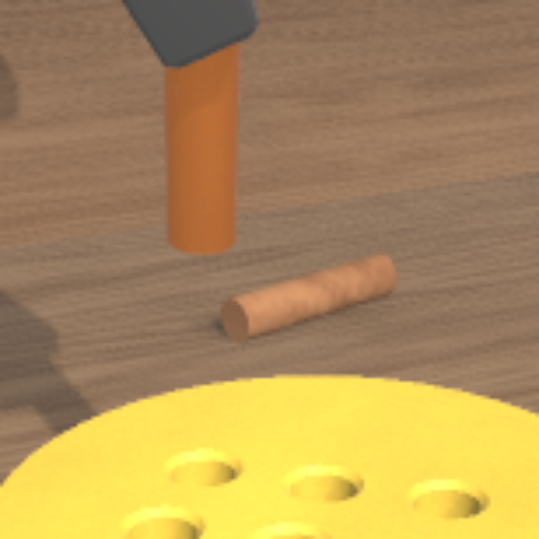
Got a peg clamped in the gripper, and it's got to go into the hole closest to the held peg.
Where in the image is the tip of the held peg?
(201, 236)

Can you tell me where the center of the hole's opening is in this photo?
(203, 468)

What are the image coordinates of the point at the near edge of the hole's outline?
(203, 483)

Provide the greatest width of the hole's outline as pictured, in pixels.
66

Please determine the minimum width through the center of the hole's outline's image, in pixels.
30

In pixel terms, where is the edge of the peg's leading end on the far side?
(201, 219)

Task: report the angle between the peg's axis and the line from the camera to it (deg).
61

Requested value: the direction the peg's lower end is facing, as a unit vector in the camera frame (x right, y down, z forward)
[-0.06, 0.73, 0.68]

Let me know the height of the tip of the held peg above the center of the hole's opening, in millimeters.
32.0

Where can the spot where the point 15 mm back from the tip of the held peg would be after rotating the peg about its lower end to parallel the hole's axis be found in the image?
(197, 110)

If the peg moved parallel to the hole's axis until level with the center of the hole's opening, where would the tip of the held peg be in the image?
(210, 472)

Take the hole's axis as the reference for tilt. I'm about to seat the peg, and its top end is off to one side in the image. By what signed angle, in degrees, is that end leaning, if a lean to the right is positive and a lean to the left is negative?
2°

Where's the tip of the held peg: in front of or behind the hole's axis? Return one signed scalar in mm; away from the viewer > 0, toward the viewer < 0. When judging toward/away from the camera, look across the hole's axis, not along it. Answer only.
-1.2

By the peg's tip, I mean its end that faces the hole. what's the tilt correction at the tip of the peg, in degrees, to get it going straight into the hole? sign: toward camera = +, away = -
+11°

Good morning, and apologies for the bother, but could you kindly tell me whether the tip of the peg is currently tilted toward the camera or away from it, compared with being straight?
Away
